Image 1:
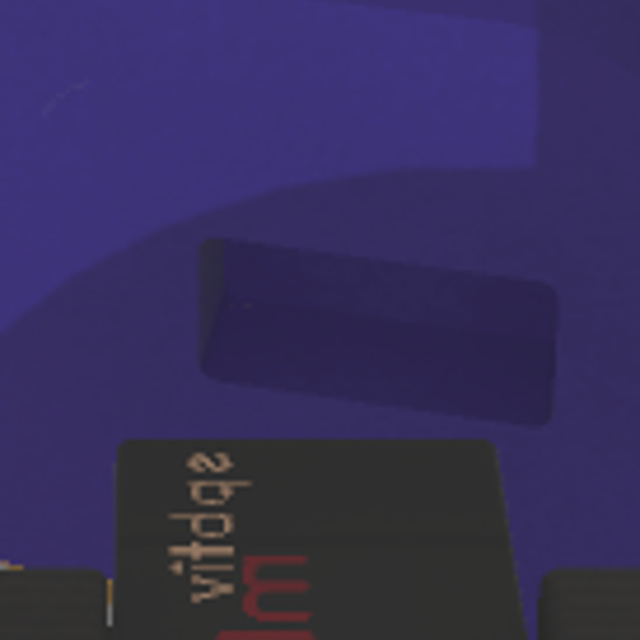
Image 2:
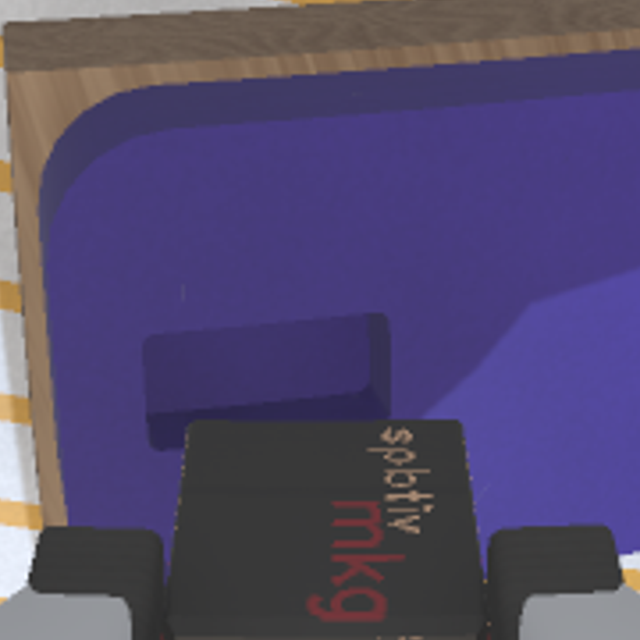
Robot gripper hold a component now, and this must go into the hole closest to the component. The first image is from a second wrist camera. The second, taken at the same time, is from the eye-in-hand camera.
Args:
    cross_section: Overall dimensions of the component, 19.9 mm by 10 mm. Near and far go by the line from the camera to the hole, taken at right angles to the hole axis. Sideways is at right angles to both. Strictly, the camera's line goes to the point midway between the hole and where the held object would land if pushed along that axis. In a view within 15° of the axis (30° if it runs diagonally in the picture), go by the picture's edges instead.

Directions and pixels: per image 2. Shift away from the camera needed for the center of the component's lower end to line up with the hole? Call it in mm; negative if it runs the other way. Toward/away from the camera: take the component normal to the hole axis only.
-1.0
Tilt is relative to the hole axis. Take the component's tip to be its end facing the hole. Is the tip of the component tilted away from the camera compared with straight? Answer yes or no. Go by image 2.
no
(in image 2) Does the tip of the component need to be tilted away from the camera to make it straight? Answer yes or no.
yes
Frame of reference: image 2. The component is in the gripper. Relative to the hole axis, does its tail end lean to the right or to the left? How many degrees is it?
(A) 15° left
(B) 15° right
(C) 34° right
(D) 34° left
A
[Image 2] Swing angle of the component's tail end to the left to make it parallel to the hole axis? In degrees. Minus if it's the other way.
-15
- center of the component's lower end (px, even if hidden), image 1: (304, 510)
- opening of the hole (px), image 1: (375, 332)
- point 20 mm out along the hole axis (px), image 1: (311, 591)
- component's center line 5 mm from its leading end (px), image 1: (308, 570)
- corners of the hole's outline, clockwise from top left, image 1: (197, 234), (559, 284), (552, 429), (199, 378)
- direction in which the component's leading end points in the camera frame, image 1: [0.00, -0.32, 0.95]
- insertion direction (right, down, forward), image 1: [0.22, -0.45, 0.87]
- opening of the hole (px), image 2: (269, 382)
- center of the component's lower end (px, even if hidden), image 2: (325, 469)
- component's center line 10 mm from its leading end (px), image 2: (325, 553)
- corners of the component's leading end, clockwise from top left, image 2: (200, 422), (450, 422), (446, 511), (204, 511)
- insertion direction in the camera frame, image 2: [-0.22, -0.13, 0.97]
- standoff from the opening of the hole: 15.0 mm
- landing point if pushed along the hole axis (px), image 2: (285, 387)
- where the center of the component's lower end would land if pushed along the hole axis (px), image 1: (352, 322)
